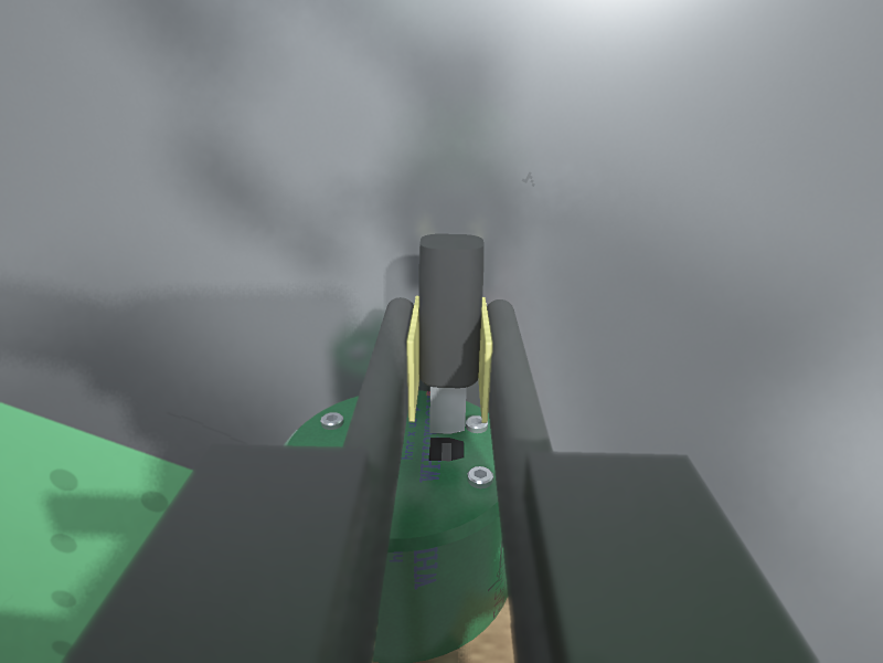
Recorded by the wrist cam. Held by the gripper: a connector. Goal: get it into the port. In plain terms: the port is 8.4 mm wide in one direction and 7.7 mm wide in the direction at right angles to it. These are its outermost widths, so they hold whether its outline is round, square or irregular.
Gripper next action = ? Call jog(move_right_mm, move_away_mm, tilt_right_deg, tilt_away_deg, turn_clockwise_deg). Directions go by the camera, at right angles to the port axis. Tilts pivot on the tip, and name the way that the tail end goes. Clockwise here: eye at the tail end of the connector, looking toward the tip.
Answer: jog(-0.1, 0.1, 0, 0, 0)
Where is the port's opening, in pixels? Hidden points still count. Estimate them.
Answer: x=446, y=449
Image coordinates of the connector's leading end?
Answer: x=447, y=423
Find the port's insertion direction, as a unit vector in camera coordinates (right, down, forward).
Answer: [-0.01, 0.91, 0.41]
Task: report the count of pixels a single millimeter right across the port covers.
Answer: 4.5
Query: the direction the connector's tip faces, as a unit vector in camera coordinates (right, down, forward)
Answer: [-0.02, 0.91, 0.41]
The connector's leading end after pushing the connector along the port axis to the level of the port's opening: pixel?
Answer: x=447, y=449
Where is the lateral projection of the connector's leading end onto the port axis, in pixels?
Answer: x=447, y=423
